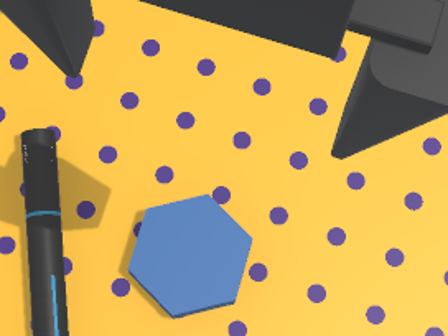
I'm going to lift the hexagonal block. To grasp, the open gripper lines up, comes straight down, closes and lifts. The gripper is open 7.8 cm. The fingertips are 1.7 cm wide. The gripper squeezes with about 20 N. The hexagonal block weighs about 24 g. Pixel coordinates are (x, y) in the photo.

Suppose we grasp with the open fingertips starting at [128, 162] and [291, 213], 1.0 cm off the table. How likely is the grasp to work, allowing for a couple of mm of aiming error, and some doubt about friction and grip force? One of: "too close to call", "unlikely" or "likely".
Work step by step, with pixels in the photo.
Way in: clear.
The fingers overlap it by 0.3 cm from their tips.
They meet a corner or a slope.
That's too steep for friction to hold.
Answer: unlikely
